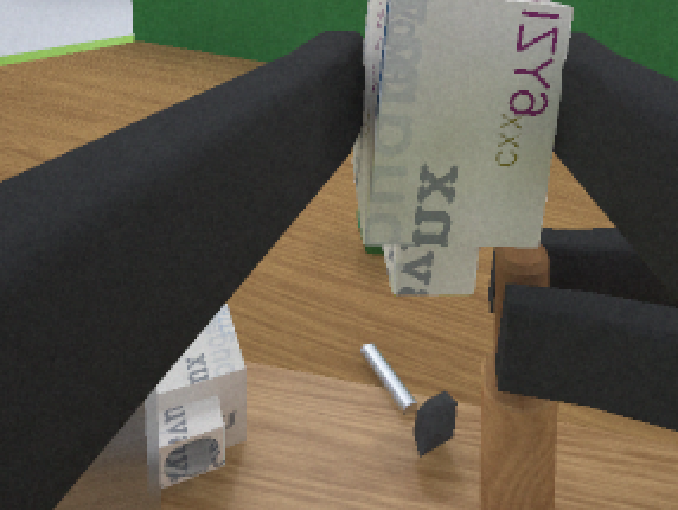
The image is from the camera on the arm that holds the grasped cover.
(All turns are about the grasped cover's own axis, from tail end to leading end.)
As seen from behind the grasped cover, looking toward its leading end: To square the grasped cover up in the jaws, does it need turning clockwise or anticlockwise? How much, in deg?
12° clockwise
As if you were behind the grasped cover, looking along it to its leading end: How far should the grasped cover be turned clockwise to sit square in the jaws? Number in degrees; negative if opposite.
+12
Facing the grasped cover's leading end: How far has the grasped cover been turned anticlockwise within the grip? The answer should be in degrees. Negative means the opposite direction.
-12
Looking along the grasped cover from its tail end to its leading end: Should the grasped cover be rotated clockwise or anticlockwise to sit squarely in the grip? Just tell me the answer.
Clockwise
